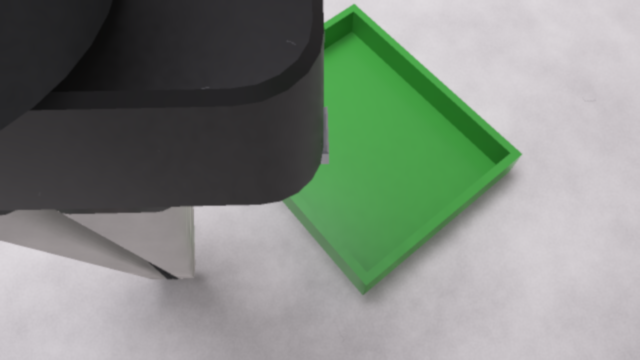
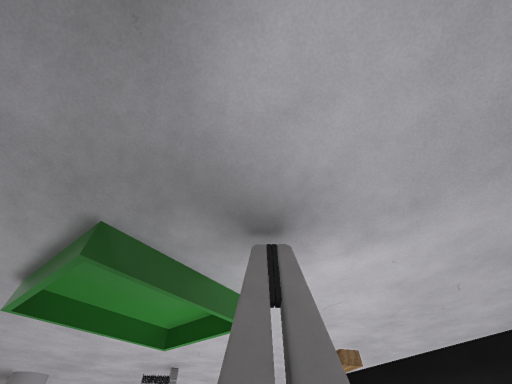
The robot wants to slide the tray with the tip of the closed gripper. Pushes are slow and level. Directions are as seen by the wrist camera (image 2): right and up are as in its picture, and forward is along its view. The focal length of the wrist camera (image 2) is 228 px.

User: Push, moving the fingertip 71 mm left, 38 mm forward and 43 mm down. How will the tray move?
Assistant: It slides along with almost no turn.

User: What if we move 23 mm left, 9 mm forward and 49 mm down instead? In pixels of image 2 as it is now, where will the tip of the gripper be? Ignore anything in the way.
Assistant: (228, 332)

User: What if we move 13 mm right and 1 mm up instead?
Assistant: (297, 246)

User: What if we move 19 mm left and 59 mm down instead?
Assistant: (233, 363)
